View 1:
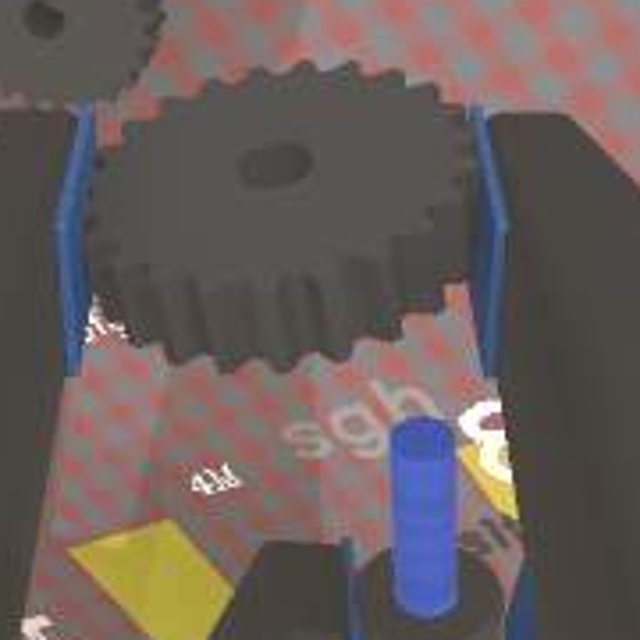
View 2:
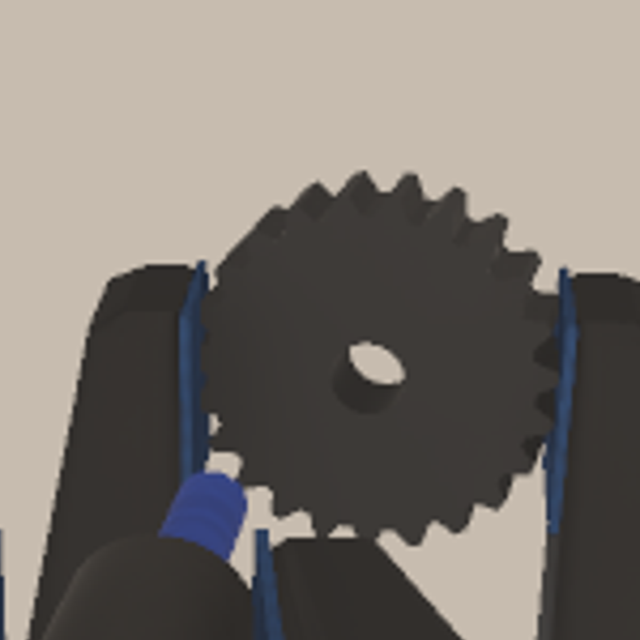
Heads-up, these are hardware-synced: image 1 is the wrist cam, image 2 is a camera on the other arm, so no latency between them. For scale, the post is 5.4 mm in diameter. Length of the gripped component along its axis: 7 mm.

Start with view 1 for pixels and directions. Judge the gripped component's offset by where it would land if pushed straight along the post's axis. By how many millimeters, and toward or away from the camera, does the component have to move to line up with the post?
3.2 mm toward the camera.
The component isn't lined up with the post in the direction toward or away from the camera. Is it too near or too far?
Too far
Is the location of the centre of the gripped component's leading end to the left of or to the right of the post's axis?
left
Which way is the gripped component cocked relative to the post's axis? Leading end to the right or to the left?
right
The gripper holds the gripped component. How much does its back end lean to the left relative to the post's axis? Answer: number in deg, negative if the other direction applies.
6
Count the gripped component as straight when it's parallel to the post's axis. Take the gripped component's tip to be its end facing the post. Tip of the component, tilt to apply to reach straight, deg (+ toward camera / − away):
2°
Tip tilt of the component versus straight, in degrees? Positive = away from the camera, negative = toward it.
+2°
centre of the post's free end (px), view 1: (422, 438)
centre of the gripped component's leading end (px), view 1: (289, 242)
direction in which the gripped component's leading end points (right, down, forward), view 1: [0.15, 0.82, 0.55]
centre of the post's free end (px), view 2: (212, 503)
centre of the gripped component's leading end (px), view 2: (367, 379)
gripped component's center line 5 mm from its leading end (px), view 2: (379, 358)
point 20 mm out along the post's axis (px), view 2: (256, 396)
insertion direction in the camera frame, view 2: [-0.22, 0.49, -0.84]
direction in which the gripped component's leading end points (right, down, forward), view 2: [-0.32, 0.45, -0.83]
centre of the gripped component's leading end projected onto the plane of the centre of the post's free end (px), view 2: (340, 472)
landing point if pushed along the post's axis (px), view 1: (303, 417)
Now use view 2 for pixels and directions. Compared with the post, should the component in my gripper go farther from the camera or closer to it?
It should go farther from the camera.
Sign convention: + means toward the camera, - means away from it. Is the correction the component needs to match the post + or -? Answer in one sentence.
The correction is -.
